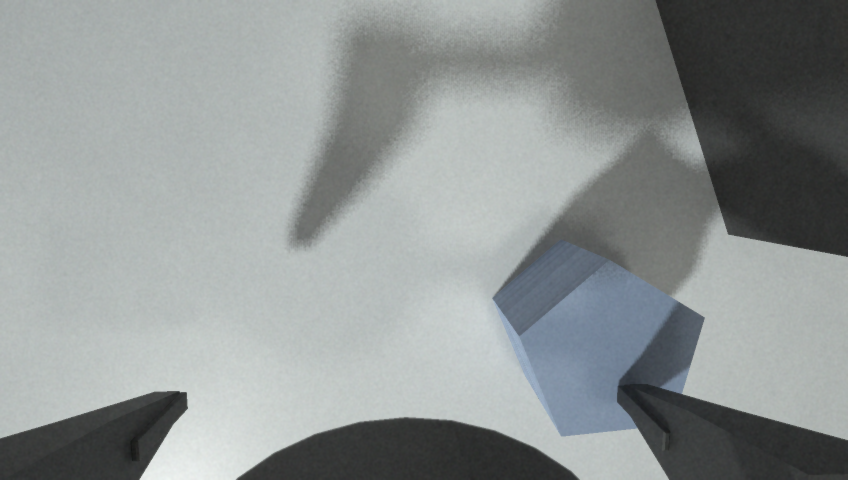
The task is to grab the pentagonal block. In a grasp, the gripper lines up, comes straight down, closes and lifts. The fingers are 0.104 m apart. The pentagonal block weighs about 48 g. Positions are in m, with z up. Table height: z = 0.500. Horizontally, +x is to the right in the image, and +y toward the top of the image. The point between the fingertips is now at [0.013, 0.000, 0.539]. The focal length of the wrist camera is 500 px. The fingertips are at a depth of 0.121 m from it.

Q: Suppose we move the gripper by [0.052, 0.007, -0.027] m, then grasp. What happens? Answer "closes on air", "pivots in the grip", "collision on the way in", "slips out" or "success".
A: success

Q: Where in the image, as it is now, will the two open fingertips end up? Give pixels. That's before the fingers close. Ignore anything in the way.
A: [406, 334] and [751, 331]
